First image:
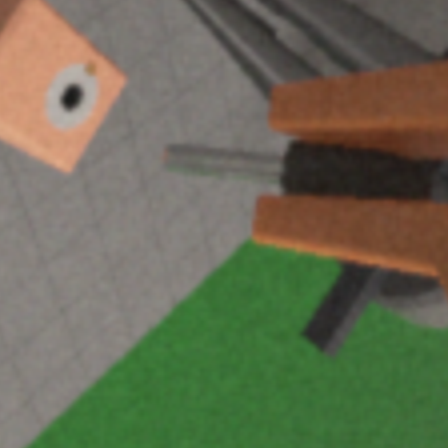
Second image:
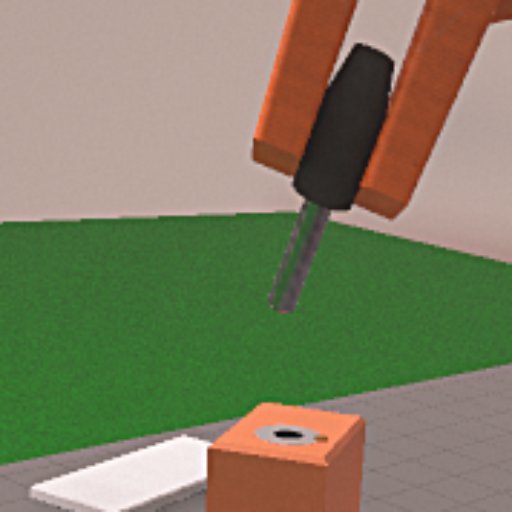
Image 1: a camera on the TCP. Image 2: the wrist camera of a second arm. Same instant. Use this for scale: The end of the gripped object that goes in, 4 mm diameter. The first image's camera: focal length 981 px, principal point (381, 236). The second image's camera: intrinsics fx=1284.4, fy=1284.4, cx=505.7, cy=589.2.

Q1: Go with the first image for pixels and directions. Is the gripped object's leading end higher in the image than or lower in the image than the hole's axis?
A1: Lower
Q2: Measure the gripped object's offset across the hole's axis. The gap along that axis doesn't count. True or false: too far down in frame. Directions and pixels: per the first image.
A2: True
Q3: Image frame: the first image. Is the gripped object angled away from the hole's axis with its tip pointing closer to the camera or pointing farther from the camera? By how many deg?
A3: 13 deg closer
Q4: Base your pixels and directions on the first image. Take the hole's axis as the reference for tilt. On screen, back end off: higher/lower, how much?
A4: Higher, 17°
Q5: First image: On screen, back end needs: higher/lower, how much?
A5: Lower, 17°
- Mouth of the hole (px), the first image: (71, 97)
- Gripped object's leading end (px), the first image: (166, 156)
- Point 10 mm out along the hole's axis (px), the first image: (121, 119)
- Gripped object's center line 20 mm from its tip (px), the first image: (304, 172)
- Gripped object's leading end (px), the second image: (279, 307)
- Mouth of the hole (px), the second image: (288, 435)
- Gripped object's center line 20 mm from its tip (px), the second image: (326, 181)
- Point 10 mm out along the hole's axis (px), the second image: (291, 369)
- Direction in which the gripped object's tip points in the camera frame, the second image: [-0.41, 0.74, 0.53]
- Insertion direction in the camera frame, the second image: [-0.12, 0.91, 0.39]
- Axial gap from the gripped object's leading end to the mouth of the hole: 19.2 mm
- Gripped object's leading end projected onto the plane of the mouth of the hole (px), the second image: (273, 435)
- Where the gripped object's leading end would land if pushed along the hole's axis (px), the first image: (70, 111)
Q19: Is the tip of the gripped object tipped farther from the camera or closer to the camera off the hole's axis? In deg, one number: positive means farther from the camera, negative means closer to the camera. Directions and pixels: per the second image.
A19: 15
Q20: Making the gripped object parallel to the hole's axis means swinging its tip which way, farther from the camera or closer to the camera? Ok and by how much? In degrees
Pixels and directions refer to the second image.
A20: 15 deg closer
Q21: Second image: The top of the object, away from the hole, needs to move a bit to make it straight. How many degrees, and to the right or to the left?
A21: 16° to the left
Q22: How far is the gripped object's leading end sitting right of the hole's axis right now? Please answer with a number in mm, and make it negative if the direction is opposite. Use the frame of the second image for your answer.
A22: -2.1
